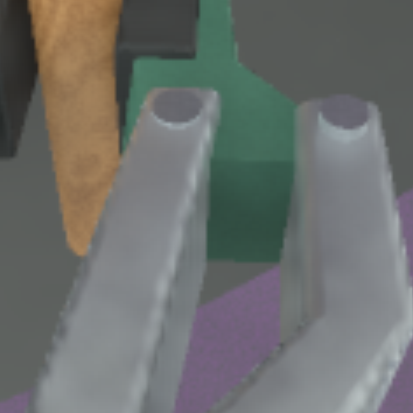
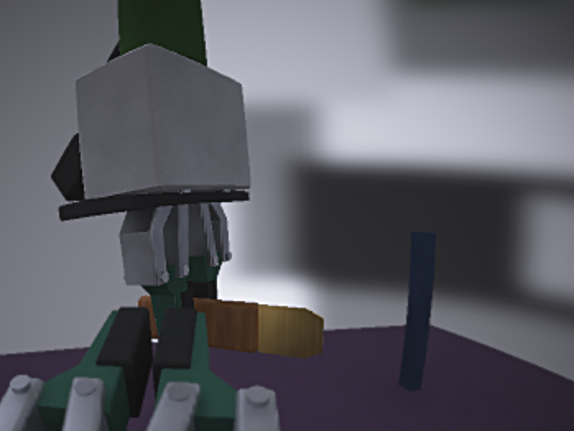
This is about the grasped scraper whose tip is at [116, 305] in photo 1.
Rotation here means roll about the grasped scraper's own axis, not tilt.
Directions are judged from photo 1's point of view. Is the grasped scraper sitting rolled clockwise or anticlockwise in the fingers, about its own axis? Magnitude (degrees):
6° anticlockwise
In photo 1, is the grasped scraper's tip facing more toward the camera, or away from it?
away
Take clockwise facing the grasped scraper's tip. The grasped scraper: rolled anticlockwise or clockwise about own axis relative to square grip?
clockwise
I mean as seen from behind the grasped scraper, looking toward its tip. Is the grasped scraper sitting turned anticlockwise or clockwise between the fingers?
anticlockwise
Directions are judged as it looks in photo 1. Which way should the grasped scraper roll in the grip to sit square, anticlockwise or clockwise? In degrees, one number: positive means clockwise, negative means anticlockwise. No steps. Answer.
6
